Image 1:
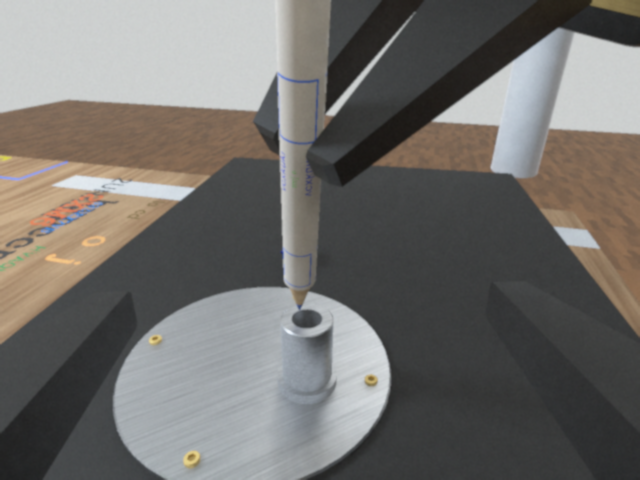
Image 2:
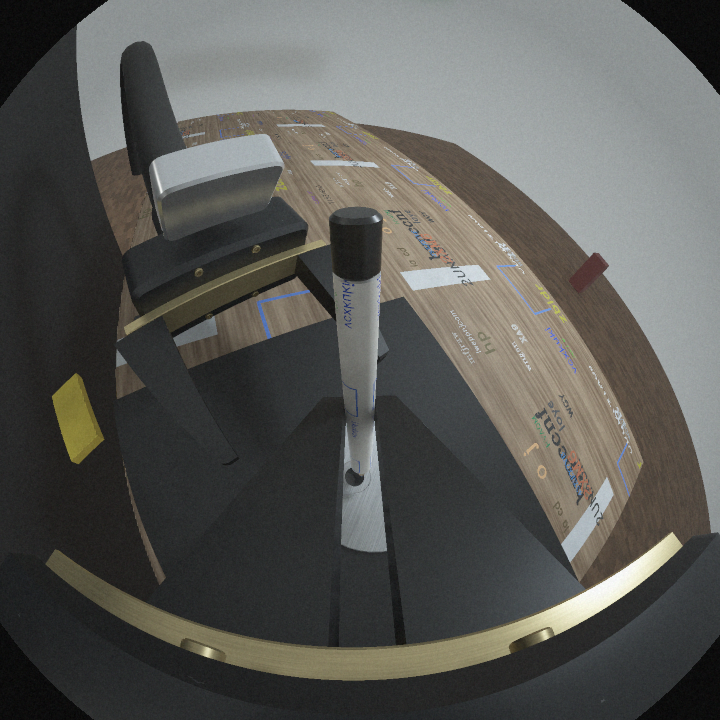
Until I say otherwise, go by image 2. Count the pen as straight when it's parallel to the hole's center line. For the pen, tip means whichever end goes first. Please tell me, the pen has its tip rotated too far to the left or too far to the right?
Too far to the right.

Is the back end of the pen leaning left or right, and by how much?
Left, 13.3°

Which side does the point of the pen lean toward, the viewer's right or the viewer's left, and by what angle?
The viewer's right, 13.3°

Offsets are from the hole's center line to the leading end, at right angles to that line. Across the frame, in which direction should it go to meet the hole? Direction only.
left

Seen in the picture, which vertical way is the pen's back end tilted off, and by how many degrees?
Up, 12.9°

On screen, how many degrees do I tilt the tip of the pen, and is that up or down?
12.9°, up
